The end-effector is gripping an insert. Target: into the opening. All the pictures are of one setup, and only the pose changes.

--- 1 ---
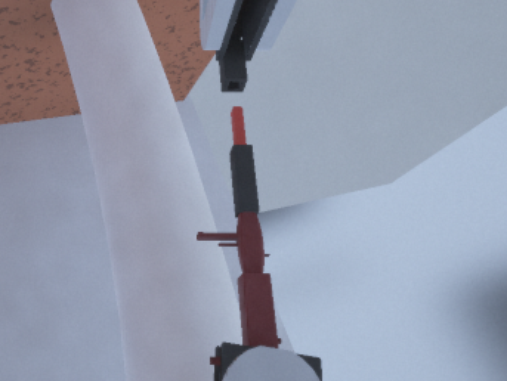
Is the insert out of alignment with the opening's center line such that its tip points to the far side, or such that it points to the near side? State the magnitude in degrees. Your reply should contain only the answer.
0°

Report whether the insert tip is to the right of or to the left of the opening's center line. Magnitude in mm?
0.0 mm
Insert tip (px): (236, 109)

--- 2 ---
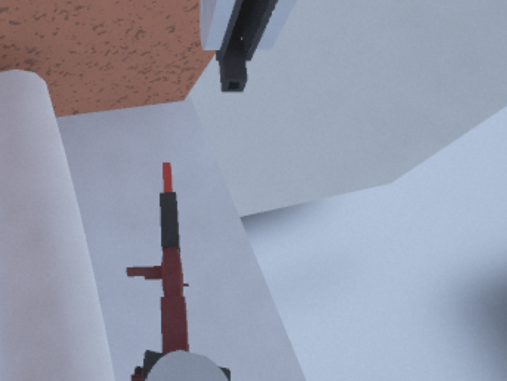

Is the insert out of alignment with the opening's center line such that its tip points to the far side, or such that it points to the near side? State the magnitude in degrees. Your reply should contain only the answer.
Far side, 15°

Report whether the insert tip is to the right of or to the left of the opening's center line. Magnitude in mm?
Left, 19.3 mm
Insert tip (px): (166, 166)
